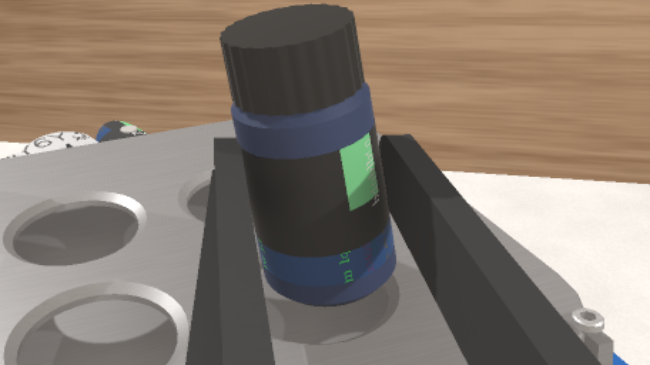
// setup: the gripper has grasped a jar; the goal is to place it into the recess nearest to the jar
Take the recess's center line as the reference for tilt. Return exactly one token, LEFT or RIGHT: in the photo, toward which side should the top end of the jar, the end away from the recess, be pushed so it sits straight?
RIGHT

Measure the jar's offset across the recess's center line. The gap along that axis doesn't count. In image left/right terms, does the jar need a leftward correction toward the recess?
Yes

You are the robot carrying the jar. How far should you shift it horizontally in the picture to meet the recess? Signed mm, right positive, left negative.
-3.9 mm

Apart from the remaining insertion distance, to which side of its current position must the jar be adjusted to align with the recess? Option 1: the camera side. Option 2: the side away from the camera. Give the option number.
1
